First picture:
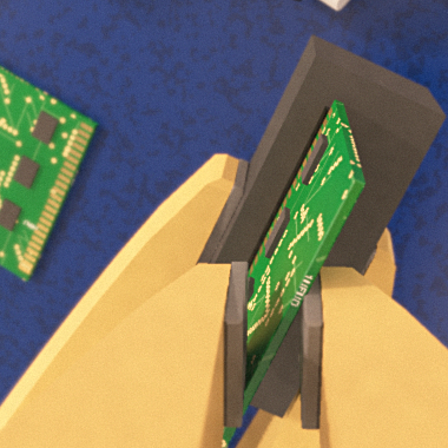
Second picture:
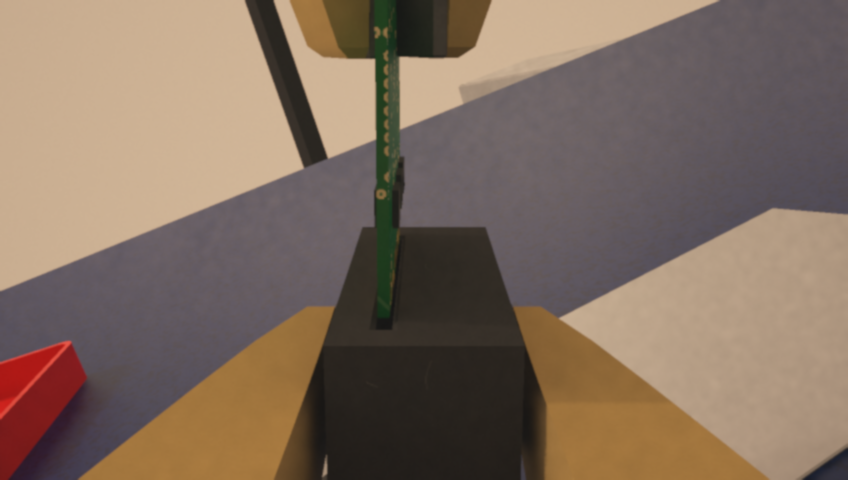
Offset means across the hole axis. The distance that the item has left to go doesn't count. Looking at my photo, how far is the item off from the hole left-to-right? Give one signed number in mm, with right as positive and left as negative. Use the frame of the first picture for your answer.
+1.0 mm

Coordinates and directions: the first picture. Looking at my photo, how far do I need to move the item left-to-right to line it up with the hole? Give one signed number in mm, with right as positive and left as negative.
-1.0 mm

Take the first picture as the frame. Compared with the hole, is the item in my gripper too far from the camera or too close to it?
It's too close to the camera.

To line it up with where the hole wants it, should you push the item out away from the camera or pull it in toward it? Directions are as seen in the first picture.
Push out

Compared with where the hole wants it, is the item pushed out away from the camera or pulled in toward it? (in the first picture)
Pulled in

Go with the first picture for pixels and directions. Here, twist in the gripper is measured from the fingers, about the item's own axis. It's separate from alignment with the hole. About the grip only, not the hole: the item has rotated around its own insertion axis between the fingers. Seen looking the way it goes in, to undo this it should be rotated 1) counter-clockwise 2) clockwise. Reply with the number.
1

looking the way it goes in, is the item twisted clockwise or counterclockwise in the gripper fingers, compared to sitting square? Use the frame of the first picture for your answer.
clockwise

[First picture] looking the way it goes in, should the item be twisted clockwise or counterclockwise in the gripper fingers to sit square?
counterclockwise
